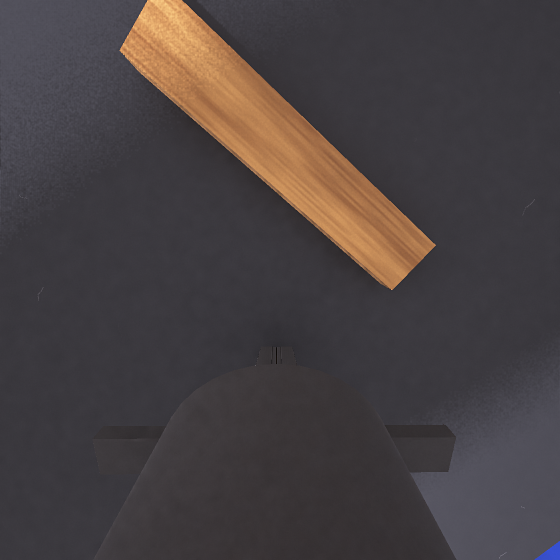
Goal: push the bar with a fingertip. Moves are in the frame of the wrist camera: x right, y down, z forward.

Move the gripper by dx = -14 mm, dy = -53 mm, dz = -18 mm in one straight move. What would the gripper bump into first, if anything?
Nothing

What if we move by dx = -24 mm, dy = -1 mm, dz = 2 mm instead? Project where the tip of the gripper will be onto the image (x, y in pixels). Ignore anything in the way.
[236, 353]

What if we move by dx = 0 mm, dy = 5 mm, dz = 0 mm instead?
[276, 364]

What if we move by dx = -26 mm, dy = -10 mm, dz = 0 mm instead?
[233, 340]
